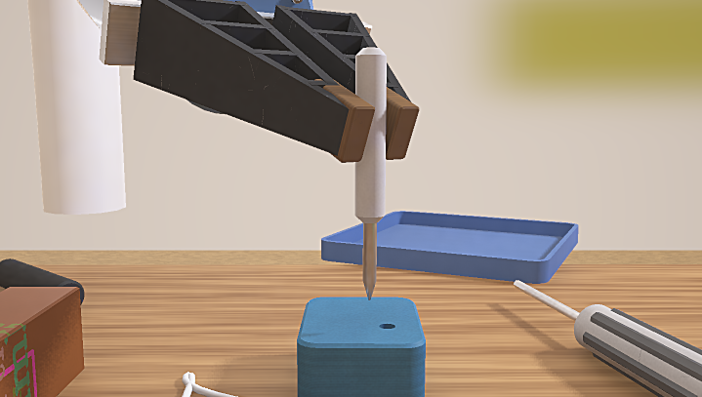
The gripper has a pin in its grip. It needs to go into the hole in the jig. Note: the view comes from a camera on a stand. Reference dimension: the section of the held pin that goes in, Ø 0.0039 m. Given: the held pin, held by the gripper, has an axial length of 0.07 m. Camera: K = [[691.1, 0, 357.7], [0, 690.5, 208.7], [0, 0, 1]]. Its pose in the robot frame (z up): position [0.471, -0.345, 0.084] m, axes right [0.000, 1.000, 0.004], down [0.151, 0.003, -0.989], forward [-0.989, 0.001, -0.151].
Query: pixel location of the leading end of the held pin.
(369, 300)
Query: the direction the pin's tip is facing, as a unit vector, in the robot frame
[0.00, 0.00, -1.00]
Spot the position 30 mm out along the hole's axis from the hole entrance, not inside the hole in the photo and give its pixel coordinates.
(388, 225)
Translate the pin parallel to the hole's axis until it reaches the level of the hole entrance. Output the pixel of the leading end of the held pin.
(369, 330)
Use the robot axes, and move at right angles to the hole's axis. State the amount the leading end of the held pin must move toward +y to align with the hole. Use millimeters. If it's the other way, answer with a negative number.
+5.3
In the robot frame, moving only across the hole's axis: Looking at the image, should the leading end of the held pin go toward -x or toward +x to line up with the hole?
-x
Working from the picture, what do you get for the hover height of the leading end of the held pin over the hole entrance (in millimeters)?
8.9 mm
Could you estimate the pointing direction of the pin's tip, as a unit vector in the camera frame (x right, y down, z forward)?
[0.00, 0.99, 0.15]
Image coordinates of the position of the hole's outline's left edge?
(379, 326)
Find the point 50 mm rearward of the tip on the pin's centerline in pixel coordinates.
(370, 123)
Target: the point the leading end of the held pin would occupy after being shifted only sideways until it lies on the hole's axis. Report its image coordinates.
(387, 296)
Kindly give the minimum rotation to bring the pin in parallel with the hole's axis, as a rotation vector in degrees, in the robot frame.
[0, 0, 0]
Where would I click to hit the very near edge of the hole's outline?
(387, 328)
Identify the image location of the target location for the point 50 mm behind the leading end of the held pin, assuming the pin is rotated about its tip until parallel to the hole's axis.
(370, 123)
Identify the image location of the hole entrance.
(387, 326)
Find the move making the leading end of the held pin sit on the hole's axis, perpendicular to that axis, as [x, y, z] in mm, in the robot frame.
[-3.8, 5.3, 0.0]
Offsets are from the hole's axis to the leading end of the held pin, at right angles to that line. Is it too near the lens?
Yes
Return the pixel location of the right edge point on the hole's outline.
(395, 326)
